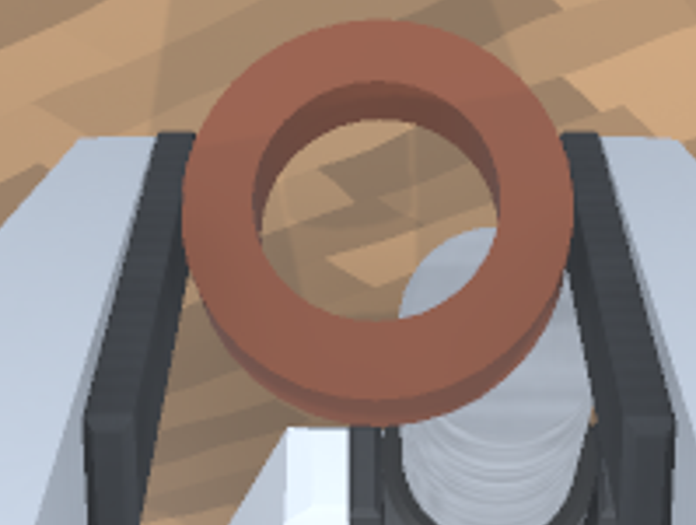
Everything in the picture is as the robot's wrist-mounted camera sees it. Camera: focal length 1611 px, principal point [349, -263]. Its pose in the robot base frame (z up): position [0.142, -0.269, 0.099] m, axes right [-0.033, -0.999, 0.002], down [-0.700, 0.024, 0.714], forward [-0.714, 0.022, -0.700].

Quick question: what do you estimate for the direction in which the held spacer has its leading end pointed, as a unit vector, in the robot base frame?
[-0.99, -0.02, -0.12]
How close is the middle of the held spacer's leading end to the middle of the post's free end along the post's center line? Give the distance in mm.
4.2 mm
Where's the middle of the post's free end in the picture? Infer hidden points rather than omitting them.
[502, 326]
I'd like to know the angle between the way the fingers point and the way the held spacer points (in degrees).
53°
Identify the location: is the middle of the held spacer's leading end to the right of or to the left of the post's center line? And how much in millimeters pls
left, 6.7 mm
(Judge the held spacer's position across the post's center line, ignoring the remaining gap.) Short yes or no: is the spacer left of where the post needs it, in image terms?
Yes
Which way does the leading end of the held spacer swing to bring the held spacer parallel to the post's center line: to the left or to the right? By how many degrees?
left, 1°
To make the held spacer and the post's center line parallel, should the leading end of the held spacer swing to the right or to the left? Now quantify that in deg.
left, 1°
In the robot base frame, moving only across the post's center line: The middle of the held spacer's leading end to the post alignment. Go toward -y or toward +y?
-y
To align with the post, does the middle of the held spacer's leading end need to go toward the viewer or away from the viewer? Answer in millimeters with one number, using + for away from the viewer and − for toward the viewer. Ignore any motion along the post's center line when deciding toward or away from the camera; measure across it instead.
-3.3
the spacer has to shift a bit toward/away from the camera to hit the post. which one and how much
toward, 3.3 mm
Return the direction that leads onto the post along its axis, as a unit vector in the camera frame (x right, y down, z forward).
[0.03, 0.64, 0.77]
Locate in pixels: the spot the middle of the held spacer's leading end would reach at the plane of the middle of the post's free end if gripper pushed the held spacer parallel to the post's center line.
[380, 261]
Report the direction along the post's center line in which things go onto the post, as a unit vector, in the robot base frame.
[-1.00, 0.00, -0.09]
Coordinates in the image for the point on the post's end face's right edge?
[607, 332]
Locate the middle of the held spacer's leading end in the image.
[379, 231]
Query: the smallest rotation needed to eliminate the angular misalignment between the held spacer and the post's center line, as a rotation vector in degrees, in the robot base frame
[0, 2, -1]
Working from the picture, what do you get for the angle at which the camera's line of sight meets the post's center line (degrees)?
20°
